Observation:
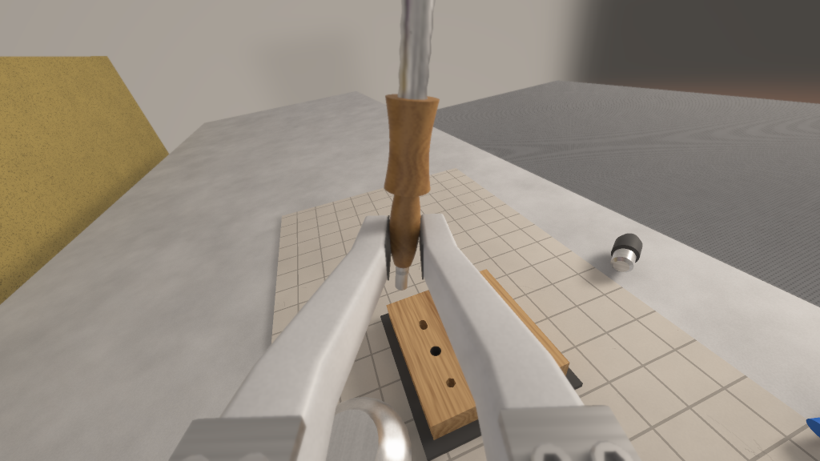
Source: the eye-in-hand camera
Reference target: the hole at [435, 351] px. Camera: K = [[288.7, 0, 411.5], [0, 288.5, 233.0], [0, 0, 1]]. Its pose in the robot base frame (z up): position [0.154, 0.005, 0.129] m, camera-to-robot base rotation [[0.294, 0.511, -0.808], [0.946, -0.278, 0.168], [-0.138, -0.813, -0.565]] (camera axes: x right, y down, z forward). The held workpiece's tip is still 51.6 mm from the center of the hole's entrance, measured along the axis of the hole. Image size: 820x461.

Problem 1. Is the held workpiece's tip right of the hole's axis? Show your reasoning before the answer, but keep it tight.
Lower end at (401, 286), hole at (435, 351)
Gap along the axis ≈ 51.6 mm
Pushed straight in, it lands at (416, 355)
Its miss has a component of 19.2 px left
Scale that way ≈ 1.89 px/mm
Offset = 19.2 / 1.89 = 10.2 mm
Answer: No

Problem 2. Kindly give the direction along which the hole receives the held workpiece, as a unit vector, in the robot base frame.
[0.00, 0.00, -1.00]

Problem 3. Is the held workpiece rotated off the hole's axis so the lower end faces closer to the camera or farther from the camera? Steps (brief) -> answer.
If it were straight, the held workpiece would be seen about 46° from end-on
It's seen about 48° from end-on
Its top leans 48 - 46 = 2° farther from the camera, so its lower end points closer to the camera
Answer: Closer

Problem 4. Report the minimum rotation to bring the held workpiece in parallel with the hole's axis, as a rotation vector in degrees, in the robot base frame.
[12, 0, 0]

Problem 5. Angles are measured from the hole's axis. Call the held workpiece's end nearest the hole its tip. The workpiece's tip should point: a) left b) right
b

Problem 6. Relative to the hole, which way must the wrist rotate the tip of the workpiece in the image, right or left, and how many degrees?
Right, 12 degrees

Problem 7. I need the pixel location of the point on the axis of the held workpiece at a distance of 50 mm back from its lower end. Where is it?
(407, 174)

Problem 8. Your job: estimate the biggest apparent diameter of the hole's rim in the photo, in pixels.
11 px

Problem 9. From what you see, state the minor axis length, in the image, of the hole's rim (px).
10 px

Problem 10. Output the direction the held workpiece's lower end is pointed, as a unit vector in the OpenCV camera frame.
[-0.06, 0.85, 0.52]

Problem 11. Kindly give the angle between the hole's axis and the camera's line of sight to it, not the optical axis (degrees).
33°
